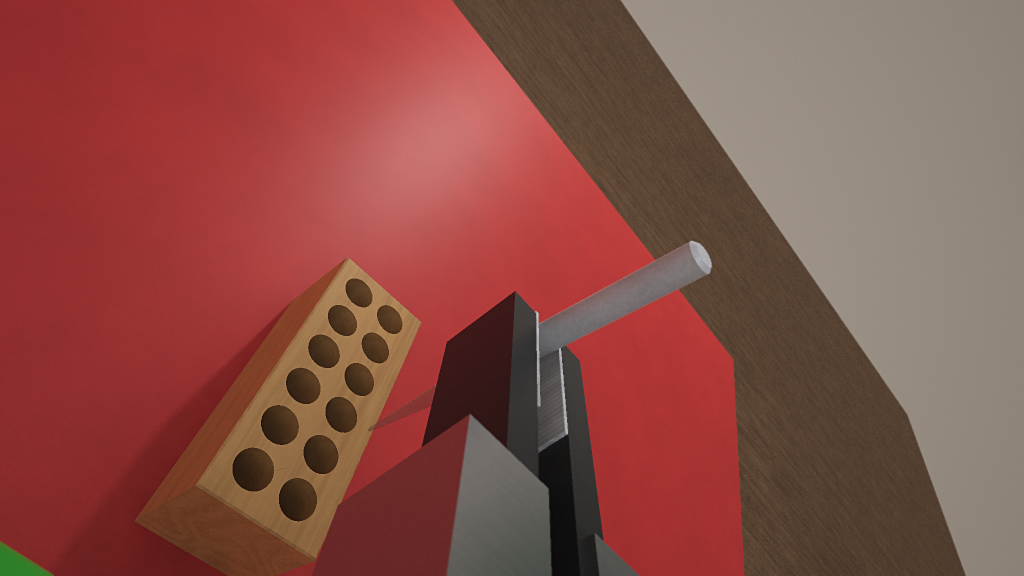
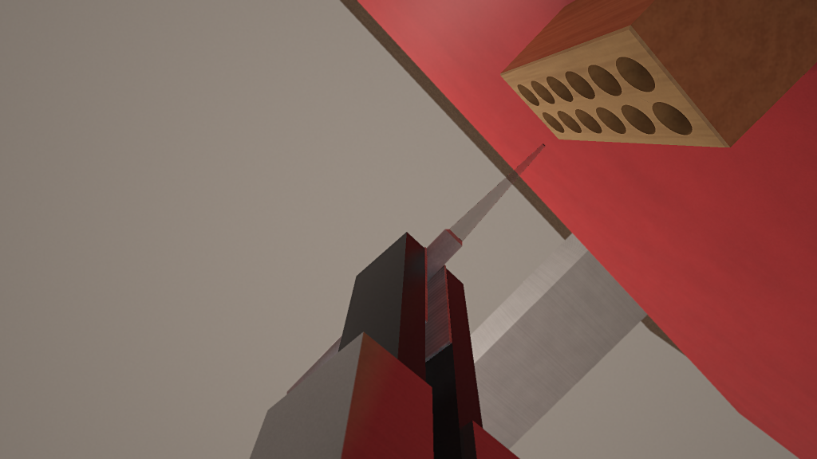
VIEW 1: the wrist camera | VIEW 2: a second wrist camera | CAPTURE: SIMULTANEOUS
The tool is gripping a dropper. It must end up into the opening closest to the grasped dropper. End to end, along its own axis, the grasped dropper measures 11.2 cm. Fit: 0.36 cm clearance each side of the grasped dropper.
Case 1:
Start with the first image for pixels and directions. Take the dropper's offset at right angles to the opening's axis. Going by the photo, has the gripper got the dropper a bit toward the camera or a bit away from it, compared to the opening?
A bit toward the camera, 0.8 mm.

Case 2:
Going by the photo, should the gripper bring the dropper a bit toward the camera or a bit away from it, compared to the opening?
A bit away from the camera, 0.8 mm.
